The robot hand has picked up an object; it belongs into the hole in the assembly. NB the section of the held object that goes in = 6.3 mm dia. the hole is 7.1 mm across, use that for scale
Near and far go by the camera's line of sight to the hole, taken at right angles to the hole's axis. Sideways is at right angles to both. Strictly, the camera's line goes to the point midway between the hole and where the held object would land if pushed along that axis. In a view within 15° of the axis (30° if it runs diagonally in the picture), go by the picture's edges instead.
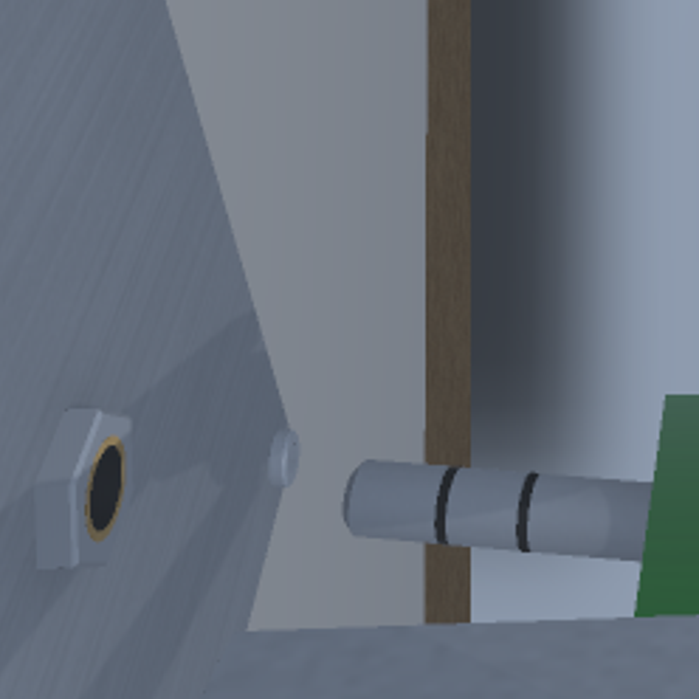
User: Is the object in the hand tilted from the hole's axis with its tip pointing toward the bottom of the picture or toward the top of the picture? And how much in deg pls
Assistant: Up, 5°

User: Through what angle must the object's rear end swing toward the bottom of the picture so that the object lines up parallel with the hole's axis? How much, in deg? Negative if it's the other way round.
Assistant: -5

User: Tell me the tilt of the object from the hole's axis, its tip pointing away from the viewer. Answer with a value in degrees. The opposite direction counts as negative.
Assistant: +6

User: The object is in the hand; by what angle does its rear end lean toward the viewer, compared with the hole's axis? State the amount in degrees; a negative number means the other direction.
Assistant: +6

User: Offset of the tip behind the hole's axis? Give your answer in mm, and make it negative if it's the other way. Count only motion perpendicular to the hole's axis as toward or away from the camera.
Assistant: +3

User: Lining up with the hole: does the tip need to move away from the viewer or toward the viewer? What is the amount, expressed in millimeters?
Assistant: Toward, 3 mm
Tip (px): x=352, y=496
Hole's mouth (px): x=105, y=487
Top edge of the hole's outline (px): x=112, y=444
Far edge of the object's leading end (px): x=360, y=496
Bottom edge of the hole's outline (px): x=99, y=531
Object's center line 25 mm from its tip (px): x=618, y=519
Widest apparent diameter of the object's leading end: 54 px
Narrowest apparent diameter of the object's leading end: 16 px
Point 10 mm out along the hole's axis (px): x=216, y=485
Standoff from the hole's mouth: 22 mm
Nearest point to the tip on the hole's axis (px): x=345, y=482
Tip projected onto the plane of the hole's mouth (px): x=116, y=502
